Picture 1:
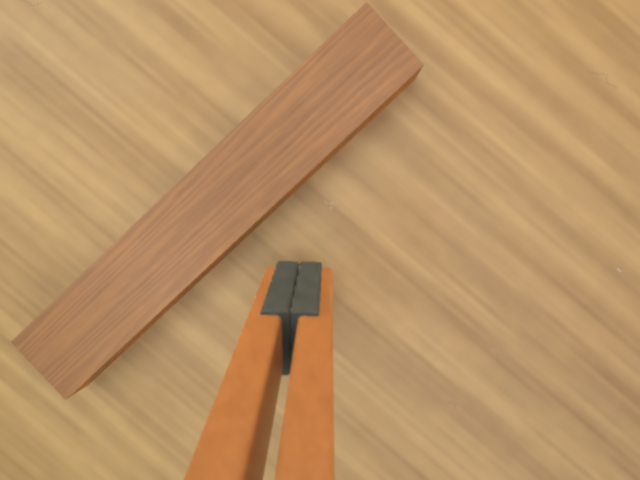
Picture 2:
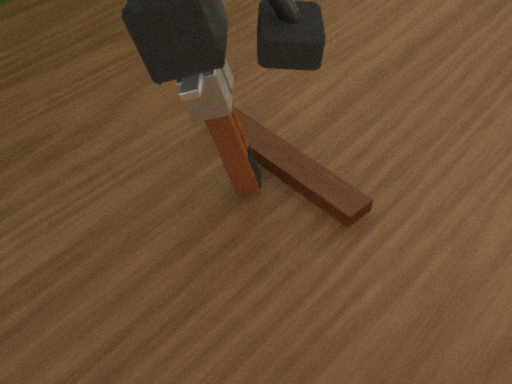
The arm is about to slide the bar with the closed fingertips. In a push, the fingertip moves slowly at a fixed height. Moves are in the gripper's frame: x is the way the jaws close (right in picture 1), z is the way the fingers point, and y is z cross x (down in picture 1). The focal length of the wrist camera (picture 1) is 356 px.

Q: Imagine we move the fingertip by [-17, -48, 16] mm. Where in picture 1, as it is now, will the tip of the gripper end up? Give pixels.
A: [255, 149]

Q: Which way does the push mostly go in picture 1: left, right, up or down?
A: up

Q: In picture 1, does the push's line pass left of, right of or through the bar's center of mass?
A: Right of it

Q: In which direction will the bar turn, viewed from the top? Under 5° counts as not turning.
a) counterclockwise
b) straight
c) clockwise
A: a

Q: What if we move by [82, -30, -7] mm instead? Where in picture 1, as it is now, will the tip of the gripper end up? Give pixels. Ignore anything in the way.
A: [551, 223]

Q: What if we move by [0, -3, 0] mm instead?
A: [299, 280]

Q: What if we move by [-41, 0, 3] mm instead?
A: [194, 281]
